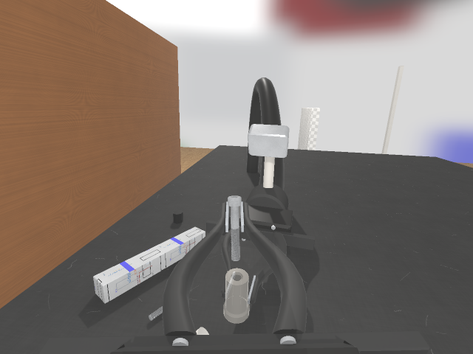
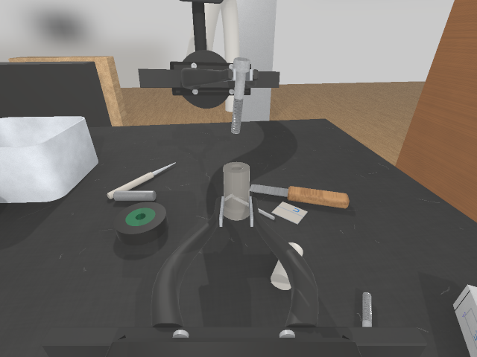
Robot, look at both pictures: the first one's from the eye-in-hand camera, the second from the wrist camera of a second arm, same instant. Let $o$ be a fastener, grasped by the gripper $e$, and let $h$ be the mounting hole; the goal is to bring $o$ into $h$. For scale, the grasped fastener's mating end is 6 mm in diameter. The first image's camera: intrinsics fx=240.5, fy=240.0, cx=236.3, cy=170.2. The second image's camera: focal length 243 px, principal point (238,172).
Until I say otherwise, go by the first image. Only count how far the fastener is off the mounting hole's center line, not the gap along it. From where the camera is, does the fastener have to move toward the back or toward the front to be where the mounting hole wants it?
back
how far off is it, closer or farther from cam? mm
closer, 8 mm
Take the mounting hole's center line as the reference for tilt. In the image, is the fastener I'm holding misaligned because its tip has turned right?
Yes
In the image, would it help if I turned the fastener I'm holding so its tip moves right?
No
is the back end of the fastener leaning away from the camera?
yes
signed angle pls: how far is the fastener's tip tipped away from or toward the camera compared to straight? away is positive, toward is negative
-13°
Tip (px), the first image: (235,259)
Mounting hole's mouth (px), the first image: (237,276)
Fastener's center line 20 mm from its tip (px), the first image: (235,231)
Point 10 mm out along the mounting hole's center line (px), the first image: (237,265)
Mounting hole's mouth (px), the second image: (236,167)
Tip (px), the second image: (235,131)
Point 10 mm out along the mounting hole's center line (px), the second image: (236,153)
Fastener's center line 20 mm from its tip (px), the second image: (238,102)
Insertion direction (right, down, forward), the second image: [0.00, 0.90, 0.43]
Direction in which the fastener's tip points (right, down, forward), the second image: [-0.09, 0.79, 0.61]
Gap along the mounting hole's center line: 22 mm
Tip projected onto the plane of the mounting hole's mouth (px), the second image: (235,162)
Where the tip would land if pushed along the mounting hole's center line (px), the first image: (235,284)
